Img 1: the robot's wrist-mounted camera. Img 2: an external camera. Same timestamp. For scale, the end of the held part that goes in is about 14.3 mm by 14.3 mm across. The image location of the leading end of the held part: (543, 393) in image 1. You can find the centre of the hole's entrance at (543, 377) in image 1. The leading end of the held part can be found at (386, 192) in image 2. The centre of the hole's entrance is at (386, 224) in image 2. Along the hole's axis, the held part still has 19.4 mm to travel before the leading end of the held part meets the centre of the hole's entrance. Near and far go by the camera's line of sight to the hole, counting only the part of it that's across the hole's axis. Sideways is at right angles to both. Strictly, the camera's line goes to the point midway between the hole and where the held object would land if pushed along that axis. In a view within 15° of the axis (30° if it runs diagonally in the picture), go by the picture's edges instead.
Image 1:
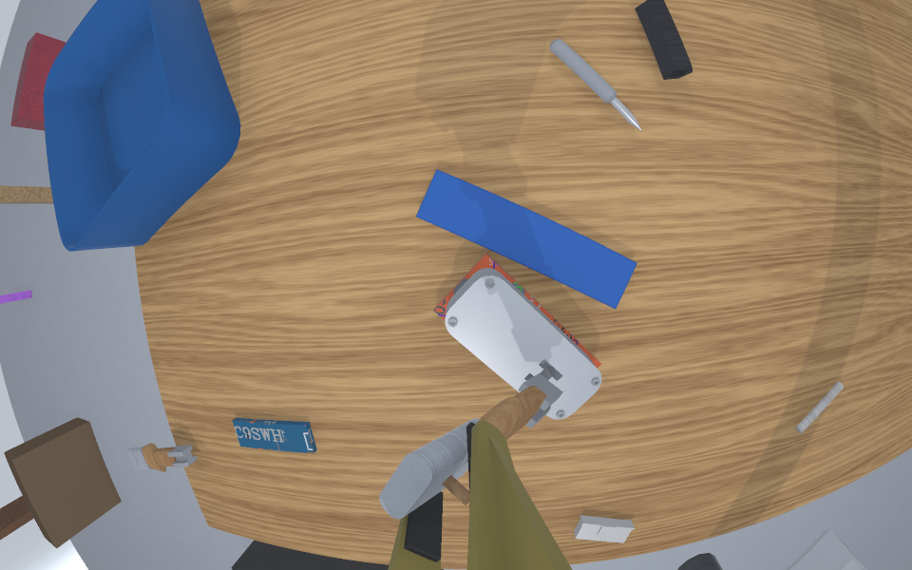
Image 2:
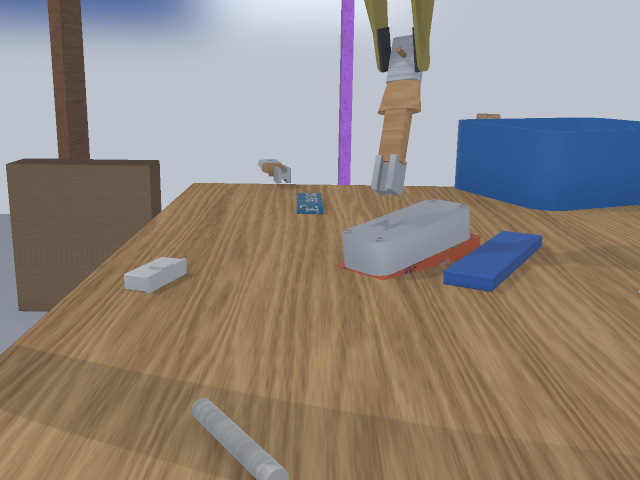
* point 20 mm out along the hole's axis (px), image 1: (551, 395)
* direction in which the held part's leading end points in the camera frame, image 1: [0.53, 0.01, 0.85]
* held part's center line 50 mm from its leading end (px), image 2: (398, 115)
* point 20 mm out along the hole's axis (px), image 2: (384, 193)
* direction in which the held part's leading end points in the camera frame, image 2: [-0.17, 0.97, -0.19]
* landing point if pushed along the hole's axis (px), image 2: (388, 222)
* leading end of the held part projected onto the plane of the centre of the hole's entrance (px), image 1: (536, 375)
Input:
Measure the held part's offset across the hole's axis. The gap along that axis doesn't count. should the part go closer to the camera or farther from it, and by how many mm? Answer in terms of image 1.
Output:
farther from the camera, 2.6 mm
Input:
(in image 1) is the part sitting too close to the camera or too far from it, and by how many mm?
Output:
too close to the camera, 2.6 mm
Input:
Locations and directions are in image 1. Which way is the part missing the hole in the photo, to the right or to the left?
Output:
It's missing it to the left.
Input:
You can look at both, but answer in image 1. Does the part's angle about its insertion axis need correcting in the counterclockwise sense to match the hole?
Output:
No.
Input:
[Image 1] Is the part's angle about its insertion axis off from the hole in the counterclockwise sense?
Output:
Yes.
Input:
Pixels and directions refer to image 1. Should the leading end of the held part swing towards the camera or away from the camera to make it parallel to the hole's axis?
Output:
towards
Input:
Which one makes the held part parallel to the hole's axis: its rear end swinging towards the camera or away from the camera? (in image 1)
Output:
away
